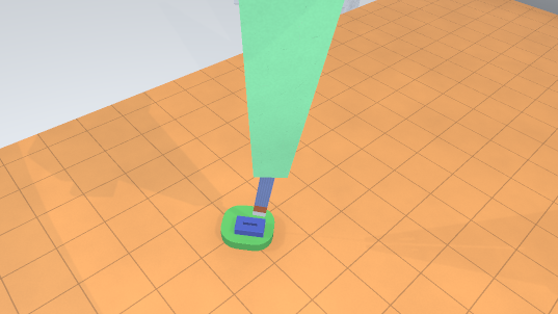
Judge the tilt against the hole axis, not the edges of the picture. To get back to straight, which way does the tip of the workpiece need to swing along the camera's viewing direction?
Toward the camera

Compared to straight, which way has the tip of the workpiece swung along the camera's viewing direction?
Away from the camera

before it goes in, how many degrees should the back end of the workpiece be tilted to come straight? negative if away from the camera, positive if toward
-6°

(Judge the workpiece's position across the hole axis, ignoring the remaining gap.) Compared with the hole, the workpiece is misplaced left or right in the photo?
Right

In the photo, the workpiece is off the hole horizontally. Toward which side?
The right side

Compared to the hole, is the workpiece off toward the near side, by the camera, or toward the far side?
Toward the far side, 3 mm.

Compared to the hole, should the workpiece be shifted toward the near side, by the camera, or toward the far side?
Toward the near side, 3 mm.

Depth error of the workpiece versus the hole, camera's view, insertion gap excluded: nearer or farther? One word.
farther

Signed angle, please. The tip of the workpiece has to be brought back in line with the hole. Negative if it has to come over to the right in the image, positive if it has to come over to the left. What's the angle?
-5°

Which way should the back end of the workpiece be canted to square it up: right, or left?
It should be canted left.
